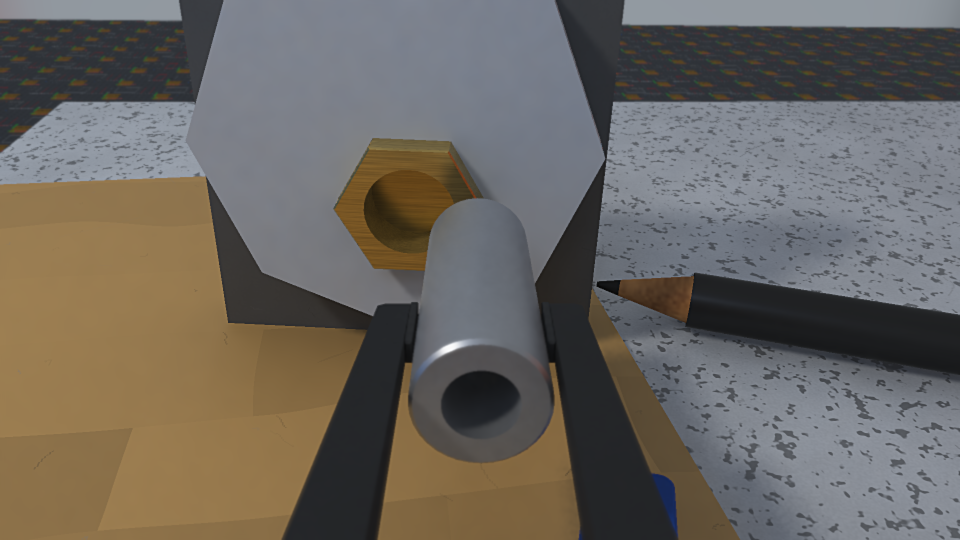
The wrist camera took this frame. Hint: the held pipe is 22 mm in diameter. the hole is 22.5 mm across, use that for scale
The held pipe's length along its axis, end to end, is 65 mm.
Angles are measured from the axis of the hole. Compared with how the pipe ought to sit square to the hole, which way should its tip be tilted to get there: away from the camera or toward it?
Toward it
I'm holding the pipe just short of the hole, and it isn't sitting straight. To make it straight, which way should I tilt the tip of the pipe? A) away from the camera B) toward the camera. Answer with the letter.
B
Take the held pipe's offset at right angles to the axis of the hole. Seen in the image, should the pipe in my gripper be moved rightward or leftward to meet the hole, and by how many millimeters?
Leftward, 17 mm
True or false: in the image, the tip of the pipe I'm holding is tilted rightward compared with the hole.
False
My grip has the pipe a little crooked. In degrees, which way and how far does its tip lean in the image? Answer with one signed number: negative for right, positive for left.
2.0°
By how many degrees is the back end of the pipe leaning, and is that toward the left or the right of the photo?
2.0°, toward the right.
